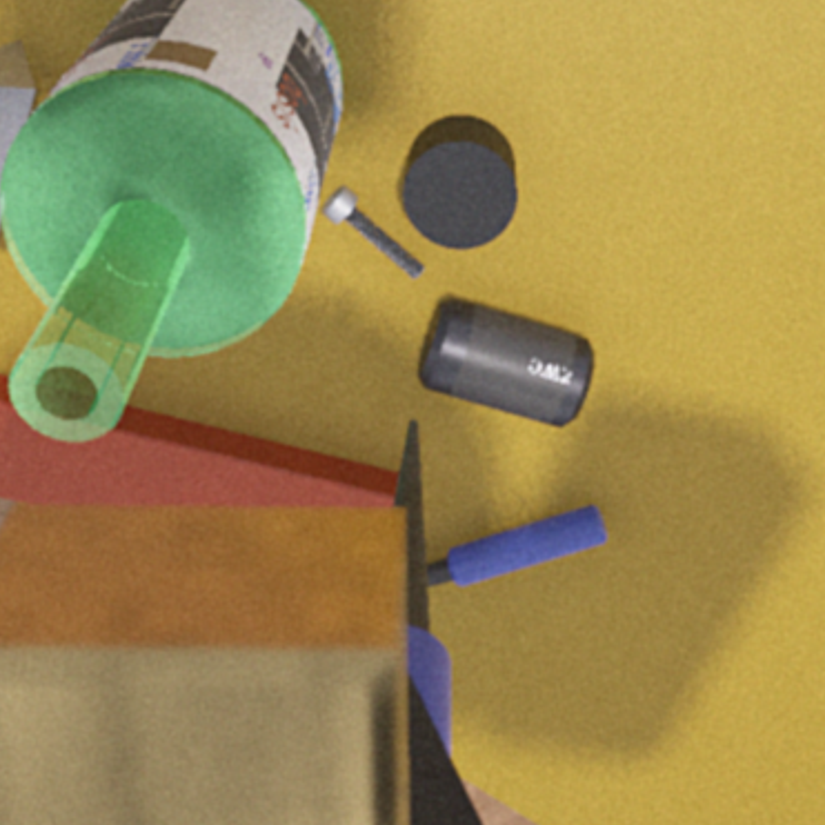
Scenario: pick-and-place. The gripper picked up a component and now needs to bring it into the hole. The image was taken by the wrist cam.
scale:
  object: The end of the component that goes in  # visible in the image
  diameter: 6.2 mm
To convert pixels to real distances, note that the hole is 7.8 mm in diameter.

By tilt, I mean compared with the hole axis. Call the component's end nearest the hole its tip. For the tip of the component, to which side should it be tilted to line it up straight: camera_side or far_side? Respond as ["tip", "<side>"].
["tip", "camera_side"]
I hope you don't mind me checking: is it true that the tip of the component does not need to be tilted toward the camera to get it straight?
No
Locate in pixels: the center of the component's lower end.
[413, 423]
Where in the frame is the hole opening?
[66, 393]
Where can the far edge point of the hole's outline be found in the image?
[61, 419]
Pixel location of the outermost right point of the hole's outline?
[98, 402]
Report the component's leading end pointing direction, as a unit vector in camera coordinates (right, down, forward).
[-0.02, -0.48, 0.88]
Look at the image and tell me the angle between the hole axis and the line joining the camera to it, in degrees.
34 degrees
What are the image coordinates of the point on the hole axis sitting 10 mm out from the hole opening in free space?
[45, 436]
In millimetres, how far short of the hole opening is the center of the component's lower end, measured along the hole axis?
6 mm
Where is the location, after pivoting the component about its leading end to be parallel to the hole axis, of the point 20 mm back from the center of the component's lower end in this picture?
[406, 519]
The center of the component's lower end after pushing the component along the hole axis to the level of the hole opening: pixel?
[415, 397]
